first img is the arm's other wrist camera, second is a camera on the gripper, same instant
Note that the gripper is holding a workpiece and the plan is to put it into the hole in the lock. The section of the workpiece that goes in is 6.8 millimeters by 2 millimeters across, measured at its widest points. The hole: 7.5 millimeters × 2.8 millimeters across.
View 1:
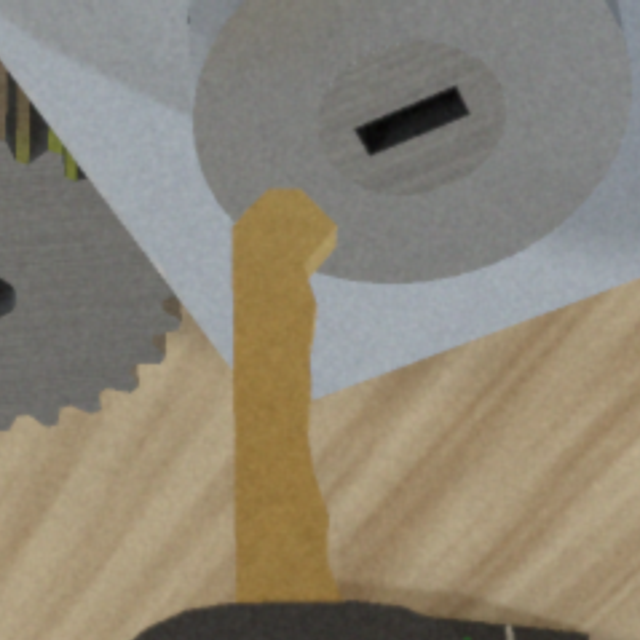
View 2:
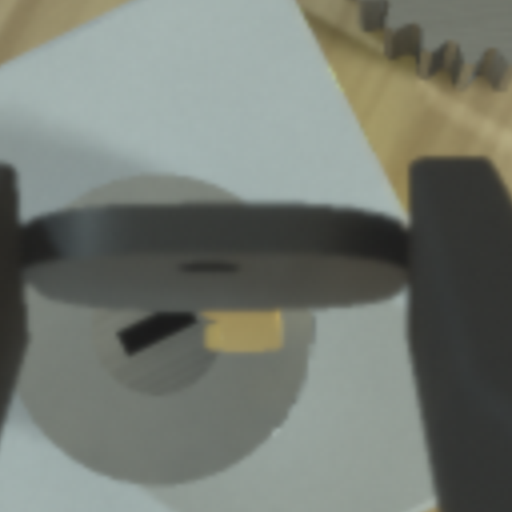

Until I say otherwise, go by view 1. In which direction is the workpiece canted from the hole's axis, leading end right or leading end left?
right
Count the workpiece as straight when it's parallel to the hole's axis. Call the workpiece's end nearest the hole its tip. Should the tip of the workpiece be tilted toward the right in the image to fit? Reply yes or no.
no
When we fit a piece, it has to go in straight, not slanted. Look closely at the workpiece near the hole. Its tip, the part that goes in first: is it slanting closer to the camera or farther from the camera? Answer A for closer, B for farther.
A
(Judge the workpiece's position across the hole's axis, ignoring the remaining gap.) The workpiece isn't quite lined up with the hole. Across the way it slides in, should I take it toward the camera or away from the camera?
away
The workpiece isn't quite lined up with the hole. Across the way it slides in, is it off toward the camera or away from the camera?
toward
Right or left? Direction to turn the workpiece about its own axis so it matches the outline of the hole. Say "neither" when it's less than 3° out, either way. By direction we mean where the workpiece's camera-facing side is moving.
left
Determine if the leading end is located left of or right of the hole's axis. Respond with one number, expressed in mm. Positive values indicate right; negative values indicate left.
-8.9
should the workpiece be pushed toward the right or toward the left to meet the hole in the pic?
toward the right
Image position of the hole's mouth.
(412, 121)
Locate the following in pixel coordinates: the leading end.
(284, 199)
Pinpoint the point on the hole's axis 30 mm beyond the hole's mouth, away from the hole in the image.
(454, 462)
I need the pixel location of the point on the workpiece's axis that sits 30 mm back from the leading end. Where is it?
(294, 604)
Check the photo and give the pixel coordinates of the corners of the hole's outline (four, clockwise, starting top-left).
(353, 127), (456, 84), (471, 114), (369, 156)
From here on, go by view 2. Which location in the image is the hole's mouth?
(156, 327)
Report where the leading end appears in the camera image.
(245, 341)
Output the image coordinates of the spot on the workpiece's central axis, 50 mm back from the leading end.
(210, 243)
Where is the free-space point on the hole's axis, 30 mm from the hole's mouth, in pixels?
(108, 324)
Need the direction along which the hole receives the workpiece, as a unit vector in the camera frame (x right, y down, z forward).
[0.09, 0.14, 0.99]
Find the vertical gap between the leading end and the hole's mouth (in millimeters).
8.6 mm
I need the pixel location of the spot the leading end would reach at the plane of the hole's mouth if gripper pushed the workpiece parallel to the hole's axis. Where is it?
(251, 341)
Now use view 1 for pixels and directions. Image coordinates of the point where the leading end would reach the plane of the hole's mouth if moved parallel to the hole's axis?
(277, 109)
